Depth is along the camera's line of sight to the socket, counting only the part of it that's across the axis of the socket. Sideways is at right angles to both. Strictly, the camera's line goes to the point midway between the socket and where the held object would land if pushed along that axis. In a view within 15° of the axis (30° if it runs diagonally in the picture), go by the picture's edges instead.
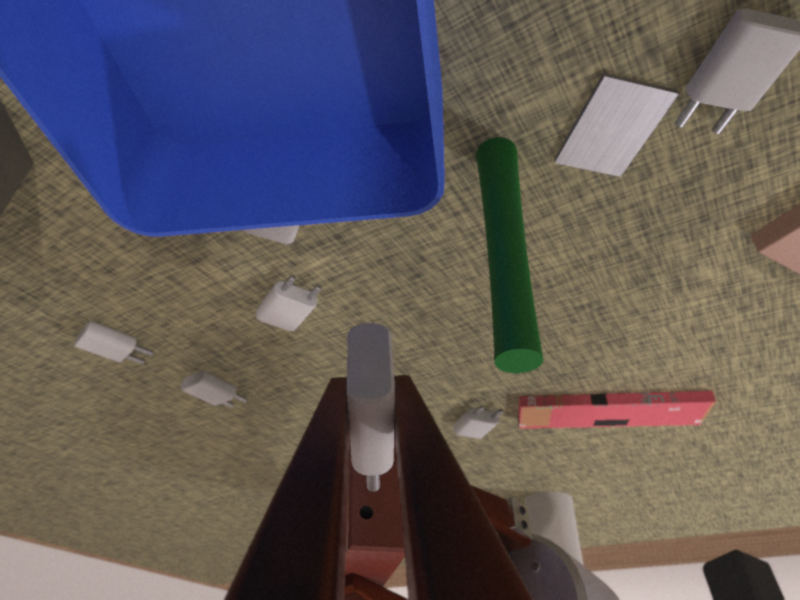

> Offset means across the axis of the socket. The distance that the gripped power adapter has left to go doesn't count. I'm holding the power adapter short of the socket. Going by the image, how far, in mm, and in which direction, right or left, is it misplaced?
2 mm, left
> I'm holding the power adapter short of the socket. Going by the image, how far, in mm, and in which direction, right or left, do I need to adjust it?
2 mm, right
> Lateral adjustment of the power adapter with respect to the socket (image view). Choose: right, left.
Right
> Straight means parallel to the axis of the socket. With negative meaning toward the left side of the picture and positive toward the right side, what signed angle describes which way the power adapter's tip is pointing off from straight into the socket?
+15°
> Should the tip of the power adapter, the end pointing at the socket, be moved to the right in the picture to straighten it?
No
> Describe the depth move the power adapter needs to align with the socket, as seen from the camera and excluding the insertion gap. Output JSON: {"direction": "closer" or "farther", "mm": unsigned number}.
{"direction": "closer", "mm": 3}
